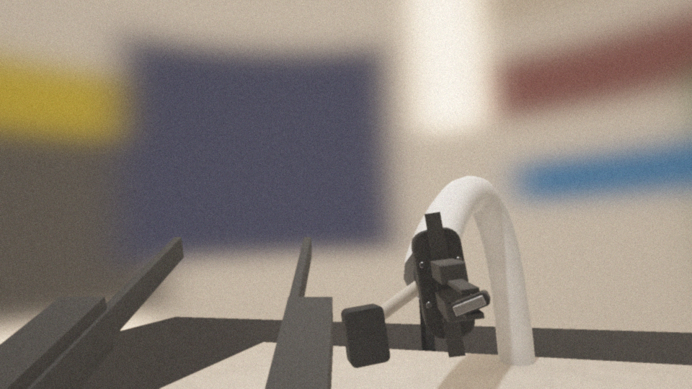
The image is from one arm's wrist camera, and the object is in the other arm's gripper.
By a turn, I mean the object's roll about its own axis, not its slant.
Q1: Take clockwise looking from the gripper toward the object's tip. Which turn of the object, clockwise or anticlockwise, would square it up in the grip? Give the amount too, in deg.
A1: Anticlockwise, 16 degrees
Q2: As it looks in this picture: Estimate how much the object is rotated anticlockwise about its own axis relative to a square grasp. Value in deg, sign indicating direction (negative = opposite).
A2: 16
